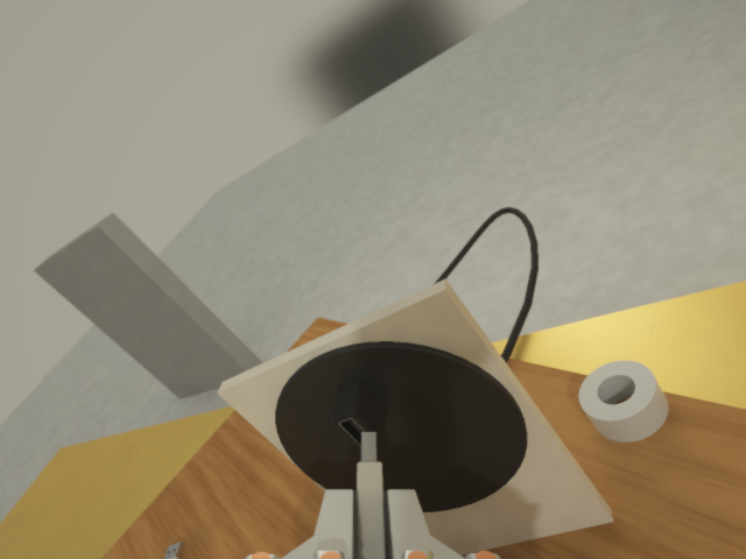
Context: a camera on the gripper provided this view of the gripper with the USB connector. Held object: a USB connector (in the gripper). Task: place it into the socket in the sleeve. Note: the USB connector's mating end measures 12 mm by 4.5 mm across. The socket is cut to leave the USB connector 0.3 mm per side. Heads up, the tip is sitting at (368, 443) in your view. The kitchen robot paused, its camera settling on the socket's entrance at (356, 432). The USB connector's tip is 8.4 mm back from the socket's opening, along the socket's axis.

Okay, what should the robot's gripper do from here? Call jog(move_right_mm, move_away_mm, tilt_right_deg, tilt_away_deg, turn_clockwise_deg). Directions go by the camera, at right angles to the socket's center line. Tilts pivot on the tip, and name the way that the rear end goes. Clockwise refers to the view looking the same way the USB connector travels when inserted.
jog(-4.4, 6.3, -9, -1, -37)
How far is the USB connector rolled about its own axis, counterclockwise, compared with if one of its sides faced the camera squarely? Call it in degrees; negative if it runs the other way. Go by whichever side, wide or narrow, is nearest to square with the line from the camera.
-2
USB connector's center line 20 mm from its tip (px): (369, 503)
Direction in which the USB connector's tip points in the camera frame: [-0.02, -0.60, 0.80]
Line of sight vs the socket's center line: 52 deg
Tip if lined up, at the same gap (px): (352, 453)
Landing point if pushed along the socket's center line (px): (372, 422)
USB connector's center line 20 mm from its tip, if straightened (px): (358, 502)
